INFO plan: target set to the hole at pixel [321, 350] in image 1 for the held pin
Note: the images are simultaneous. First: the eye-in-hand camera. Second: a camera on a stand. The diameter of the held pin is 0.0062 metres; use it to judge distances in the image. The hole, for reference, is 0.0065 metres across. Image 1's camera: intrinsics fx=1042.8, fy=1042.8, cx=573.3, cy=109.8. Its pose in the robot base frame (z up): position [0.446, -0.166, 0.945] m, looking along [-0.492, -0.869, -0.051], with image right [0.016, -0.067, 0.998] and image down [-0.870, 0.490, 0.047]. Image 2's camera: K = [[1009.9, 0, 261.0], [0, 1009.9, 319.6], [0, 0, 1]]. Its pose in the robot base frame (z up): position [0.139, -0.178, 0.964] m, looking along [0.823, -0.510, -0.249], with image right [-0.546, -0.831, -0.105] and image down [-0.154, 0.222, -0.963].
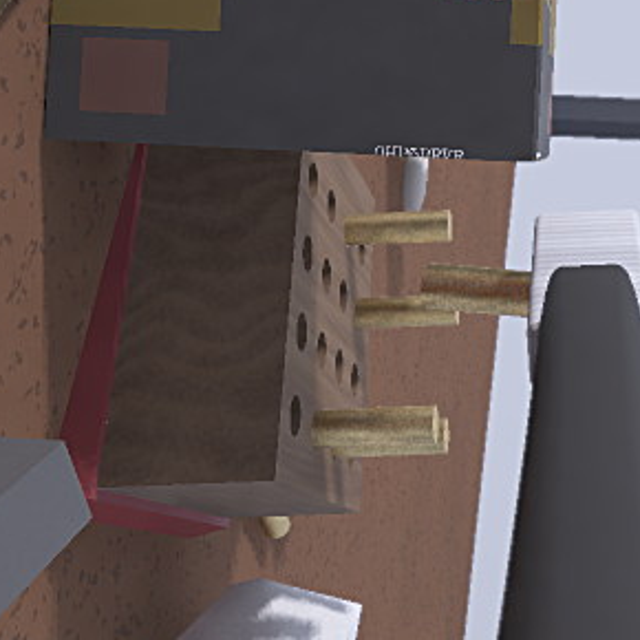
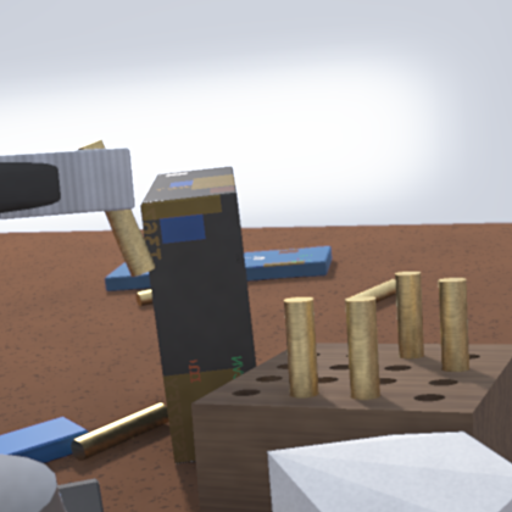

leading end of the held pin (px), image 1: (430, 285)
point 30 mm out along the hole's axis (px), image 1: (490, 343)
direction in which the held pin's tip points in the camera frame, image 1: [-0.95, -0.03, 0.30]
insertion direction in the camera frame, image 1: [-1.00, 0.04, 0.01]
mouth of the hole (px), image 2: (324, 379)
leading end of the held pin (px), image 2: (143, 271)
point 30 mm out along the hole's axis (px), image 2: (316, 247)
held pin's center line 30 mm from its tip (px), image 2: (93, 152)
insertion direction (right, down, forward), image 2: [0.07, 0.99, 0.16]
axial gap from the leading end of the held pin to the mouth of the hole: 25.8 mm
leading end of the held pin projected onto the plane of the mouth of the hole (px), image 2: (152, 377)
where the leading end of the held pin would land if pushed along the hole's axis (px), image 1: (245, 293)
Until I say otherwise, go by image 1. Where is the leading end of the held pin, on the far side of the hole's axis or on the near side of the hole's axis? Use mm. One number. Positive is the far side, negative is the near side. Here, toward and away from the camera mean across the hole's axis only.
-42.2
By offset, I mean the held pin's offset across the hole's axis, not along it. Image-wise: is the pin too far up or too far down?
Too far up
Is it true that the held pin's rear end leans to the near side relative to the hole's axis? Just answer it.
yes
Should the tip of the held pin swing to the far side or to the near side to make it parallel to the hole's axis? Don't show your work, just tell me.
near side
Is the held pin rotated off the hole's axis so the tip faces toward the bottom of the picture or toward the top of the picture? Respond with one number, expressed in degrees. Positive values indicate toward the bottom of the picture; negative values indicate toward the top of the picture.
-7.5
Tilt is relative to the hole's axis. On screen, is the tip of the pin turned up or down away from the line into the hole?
up
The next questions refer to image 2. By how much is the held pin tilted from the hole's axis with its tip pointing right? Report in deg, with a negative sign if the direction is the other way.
17.2
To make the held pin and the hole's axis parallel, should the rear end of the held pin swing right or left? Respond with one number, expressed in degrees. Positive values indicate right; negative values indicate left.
17.2
